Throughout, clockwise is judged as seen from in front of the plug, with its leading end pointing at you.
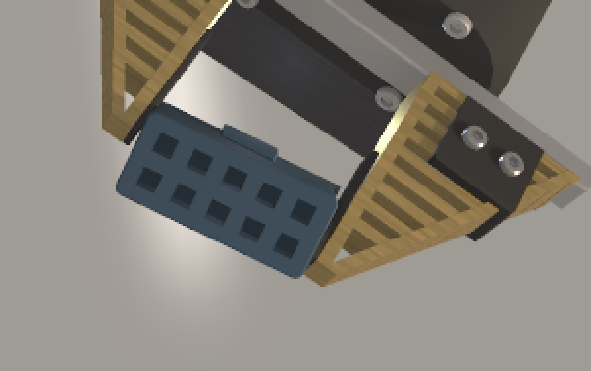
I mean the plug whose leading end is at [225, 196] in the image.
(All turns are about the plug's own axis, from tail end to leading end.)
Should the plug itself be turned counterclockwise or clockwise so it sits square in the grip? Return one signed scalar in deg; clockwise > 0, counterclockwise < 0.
+10
